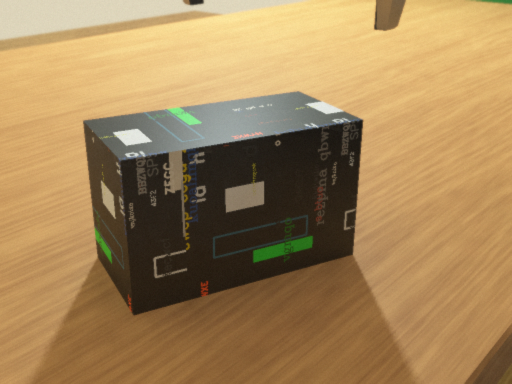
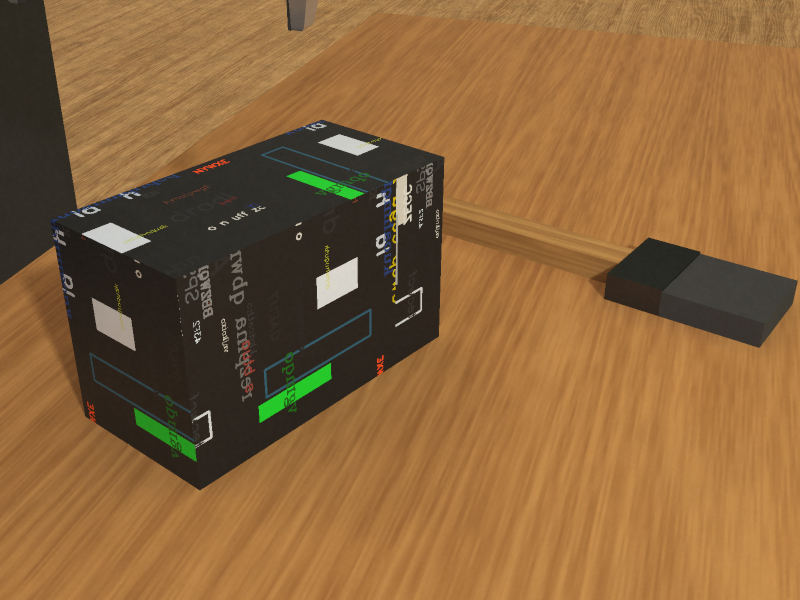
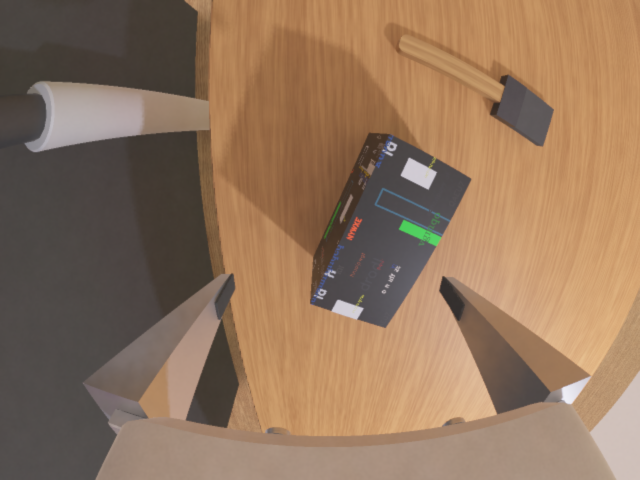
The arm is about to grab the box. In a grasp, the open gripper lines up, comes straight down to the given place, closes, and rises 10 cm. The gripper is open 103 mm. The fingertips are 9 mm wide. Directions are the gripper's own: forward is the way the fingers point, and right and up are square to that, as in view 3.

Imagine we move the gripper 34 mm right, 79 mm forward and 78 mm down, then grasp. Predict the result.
It slips out as the fingers close.

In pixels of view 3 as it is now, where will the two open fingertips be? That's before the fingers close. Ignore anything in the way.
(310, 314) and (425, 312)

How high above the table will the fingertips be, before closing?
59 mm

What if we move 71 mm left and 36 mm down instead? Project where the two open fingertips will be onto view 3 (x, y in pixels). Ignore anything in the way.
(138, 323) and (299, 339)

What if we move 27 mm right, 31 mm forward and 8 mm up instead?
(293, 243) and (463, 246)

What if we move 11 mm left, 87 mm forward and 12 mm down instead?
(253, 237) and (384, 240)

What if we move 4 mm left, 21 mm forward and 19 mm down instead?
(241, 290) and (416, 292)

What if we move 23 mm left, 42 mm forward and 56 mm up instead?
(210, 158) and (388, 158)

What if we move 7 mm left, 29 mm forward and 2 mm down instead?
(237, 258) and (411, 261)

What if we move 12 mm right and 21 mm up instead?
(254, 241) and (469, 245)

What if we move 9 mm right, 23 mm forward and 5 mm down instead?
(261, 269) and (438, 271)
